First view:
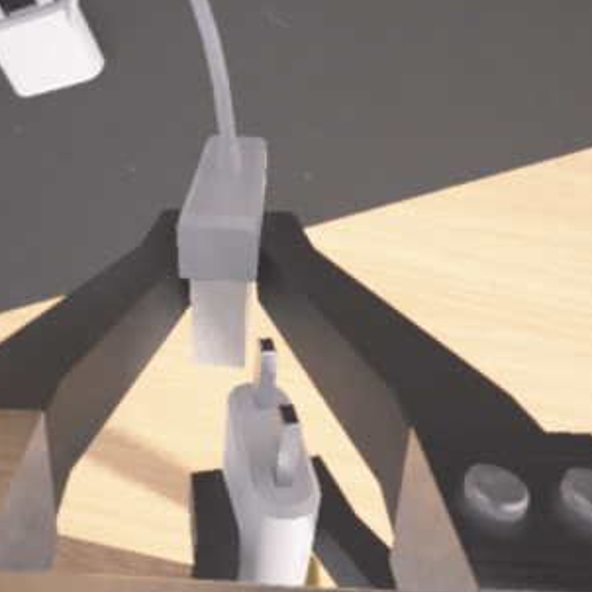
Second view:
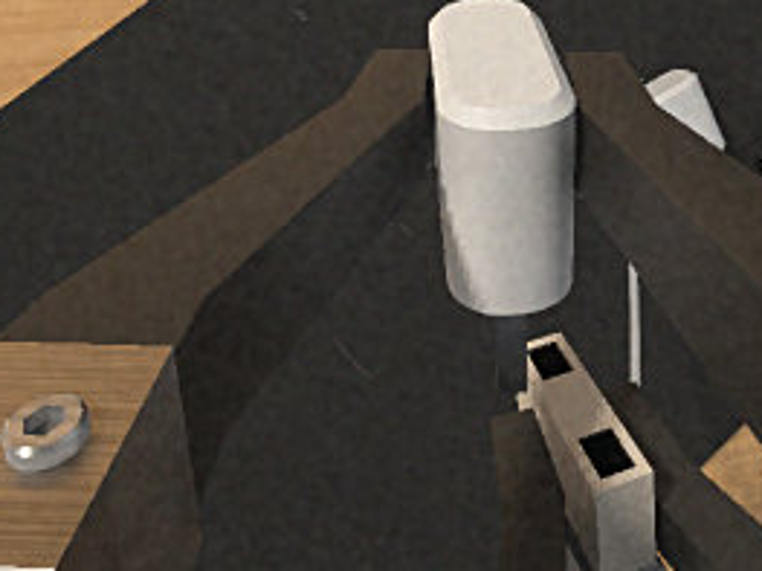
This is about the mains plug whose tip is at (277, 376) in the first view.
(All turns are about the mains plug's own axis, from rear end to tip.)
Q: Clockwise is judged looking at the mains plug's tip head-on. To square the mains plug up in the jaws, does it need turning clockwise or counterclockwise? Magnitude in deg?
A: counterclockwise, 7°
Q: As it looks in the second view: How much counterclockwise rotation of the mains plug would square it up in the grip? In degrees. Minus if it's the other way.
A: -7
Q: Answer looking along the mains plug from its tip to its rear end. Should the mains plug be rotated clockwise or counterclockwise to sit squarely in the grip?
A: counterclockwise
